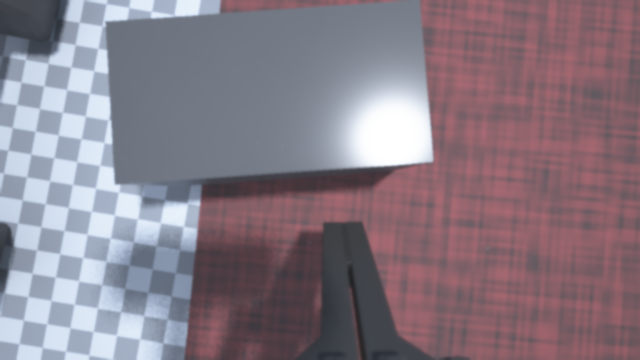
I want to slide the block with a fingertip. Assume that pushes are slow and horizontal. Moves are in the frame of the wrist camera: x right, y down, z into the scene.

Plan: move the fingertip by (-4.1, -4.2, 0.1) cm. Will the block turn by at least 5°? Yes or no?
Yes

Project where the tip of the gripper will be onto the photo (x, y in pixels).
(243, 130)

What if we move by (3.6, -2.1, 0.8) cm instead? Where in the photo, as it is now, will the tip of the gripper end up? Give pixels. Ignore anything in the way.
(423, 182)
